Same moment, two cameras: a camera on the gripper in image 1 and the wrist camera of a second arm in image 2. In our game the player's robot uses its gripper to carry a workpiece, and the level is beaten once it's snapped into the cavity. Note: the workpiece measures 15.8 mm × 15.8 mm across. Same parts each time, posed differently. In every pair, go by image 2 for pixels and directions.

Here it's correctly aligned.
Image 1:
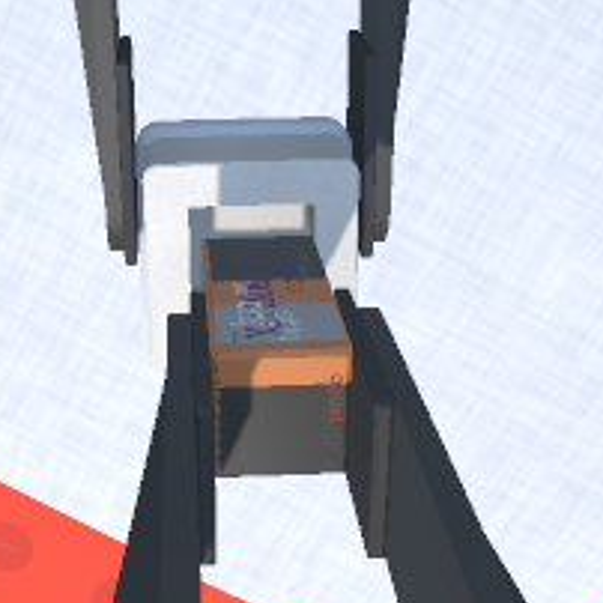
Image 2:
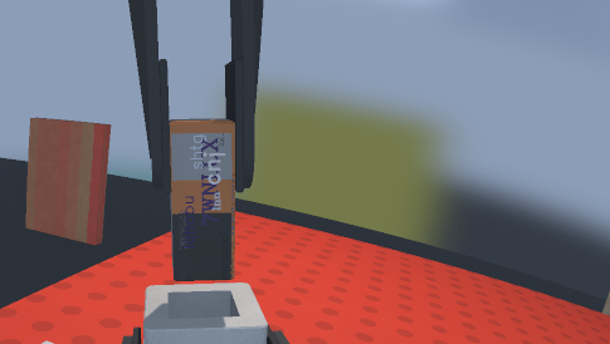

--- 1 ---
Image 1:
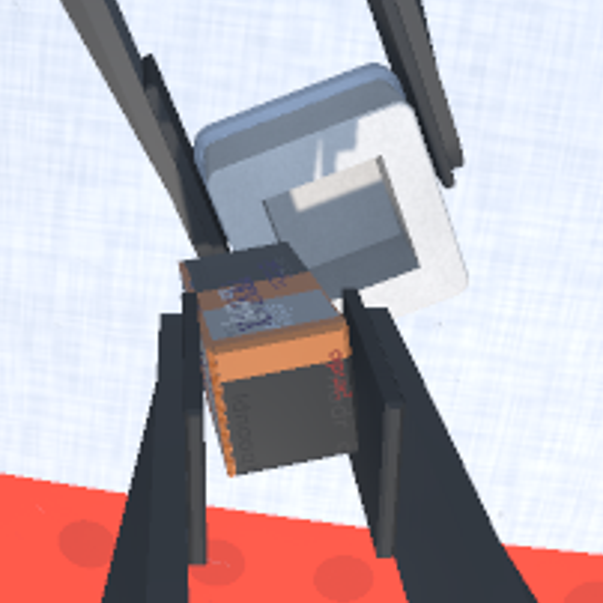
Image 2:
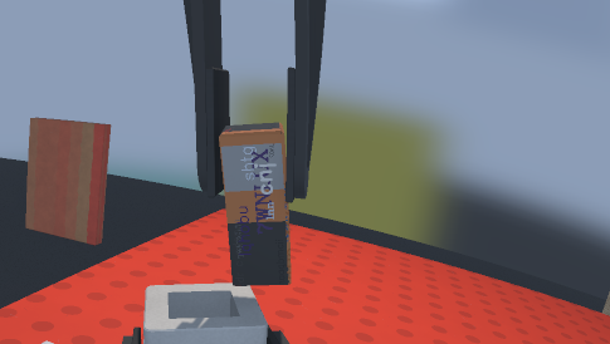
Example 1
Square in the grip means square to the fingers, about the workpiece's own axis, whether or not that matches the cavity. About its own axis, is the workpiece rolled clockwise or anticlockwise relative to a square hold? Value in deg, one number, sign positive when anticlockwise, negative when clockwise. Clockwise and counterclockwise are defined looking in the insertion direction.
+8
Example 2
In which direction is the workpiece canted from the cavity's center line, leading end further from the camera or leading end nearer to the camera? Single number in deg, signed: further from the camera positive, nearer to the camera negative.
+5

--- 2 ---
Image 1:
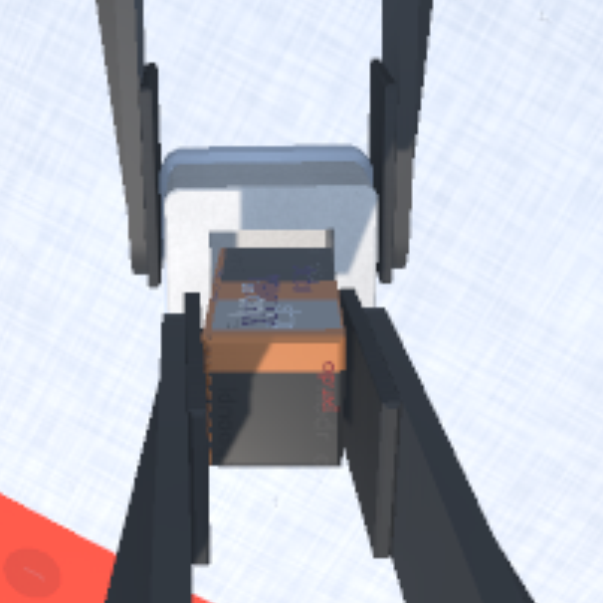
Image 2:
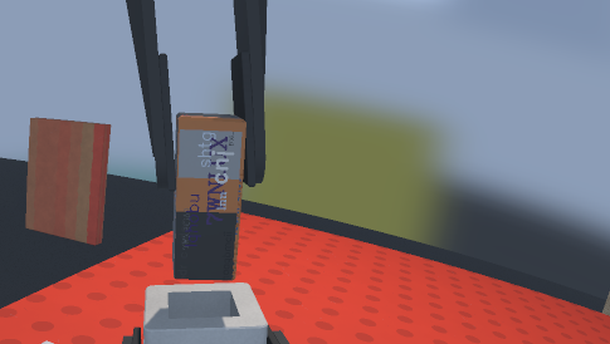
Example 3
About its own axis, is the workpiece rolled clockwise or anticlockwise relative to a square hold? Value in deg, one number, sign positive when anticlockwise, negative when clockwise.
0
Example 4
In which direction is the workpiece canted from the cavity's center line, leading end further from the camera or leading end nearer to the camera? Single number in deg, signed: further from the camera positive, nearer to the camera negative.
+3

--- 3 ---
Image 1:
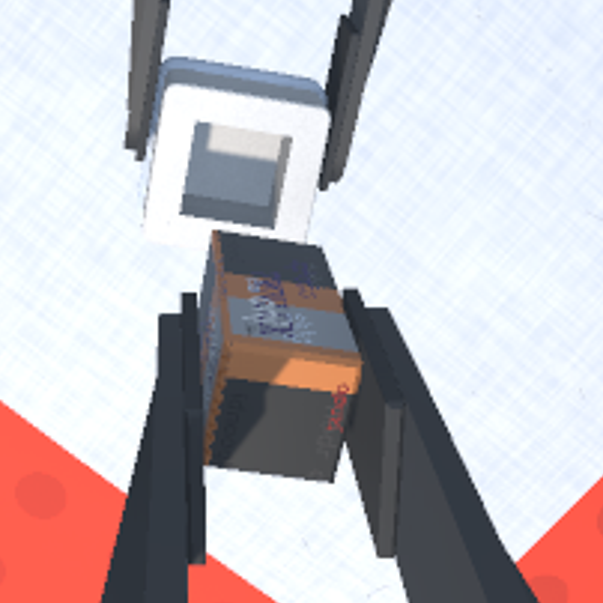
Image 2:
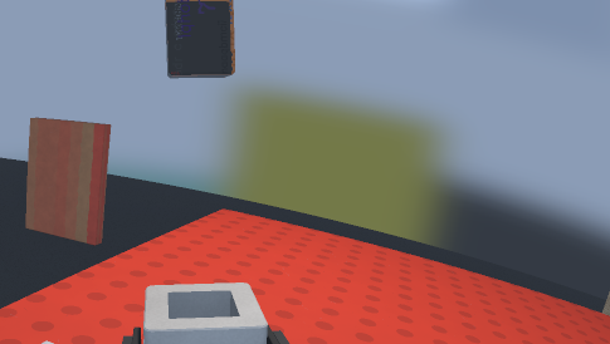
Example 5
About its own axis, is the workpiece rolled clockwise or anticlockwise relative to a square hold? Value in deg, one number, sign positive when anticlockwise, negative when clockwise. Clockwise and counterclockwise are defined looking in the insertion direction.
-11
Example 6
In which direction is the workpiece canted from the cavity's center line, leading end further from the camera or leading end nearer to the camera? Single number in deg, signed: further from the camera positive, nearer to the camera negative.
0

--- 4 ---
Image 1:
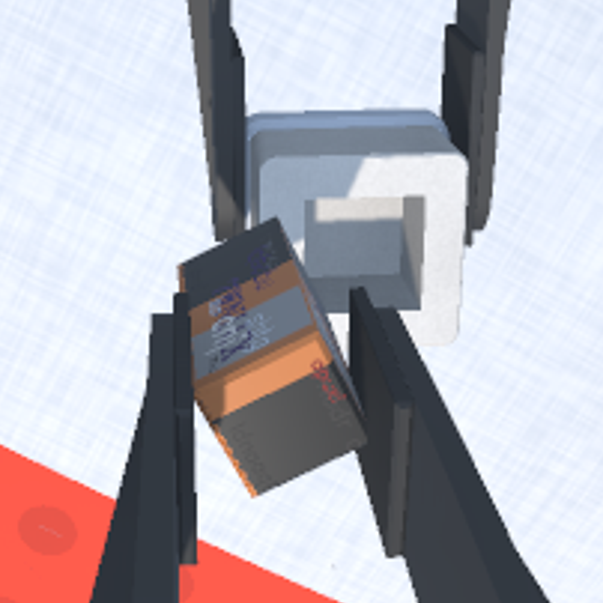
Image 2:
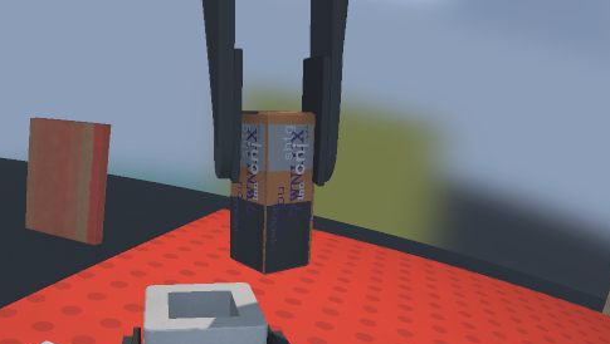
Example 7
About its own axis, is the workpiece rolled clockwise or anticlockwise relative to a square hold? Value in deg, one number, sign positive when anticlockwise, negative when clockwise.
+26
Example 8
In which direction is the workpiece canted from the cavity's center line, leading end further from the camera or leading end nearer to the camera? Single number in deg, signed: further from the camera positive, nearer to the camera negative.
0
